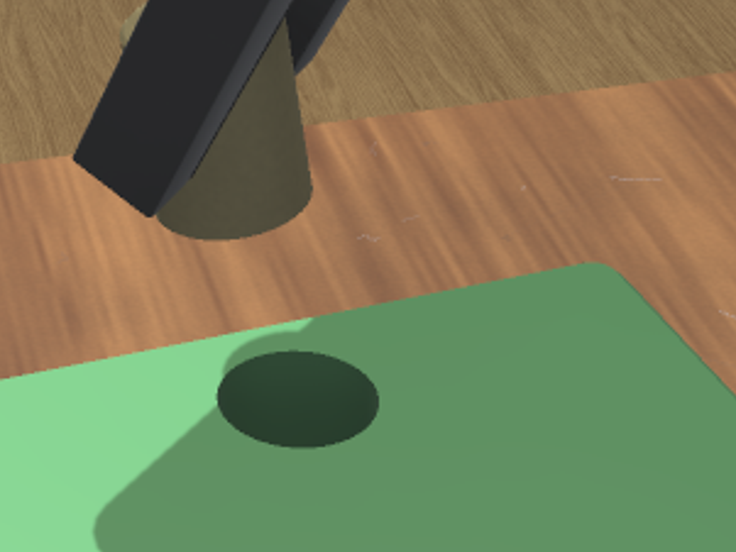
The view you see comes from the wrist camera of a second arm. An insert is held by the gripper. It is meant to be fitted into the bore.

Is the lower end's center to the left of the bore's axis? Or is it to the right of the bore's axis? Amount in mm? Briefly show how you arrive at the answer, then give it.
Lower end at x=232, y=197, bore at x=297, y=398
Gap along the axis ≈ 21.2 mm
Pushed straight in, it lands at x=235, y=373
Its miss has a component of 61.4 px left
Scale that way ≈ 10.33 px/mm
Offset = 61.4 / 10.33 = 5.9 mm
Final answer: left, 5.9 mm

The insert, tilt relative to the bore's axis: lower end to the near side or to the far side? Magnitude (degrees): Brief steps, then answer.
Lower end at x=232, y=197
10 mm back along its center line: x=216, y=108
If it were straight, that would be at x=230, y=108
The difference has a component of 0.9 px to the far side
At about 5.41 px/mm, that's 0.9 / 5.41 = 0.2 mm
Its top leans asin(0.2 / 10) = 1° that way, so its lower end points to the near side
Final answer: near side, 1°

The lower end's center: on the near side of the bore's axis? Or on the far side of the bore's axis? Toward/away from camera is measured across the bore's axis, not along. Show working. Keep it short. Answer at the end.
Lower end at x=232, y=197, bore at x=297, y=398
Gap along the axis ≈ 21.2 mm
Pushed straight in, it lands at x=235, y=373
Its miss has a component of 23.3 px to the far side
Scale that way ≈ 6.15 px/mm
Offset = 23.3 / 6.15 = 3.8 mm
Final answer: far side
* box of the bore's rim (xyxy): [216, 351, 379, 448]
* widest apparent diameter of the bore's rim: 163 px
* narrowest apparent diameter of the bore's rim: 97 px
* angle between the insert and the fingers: 34°
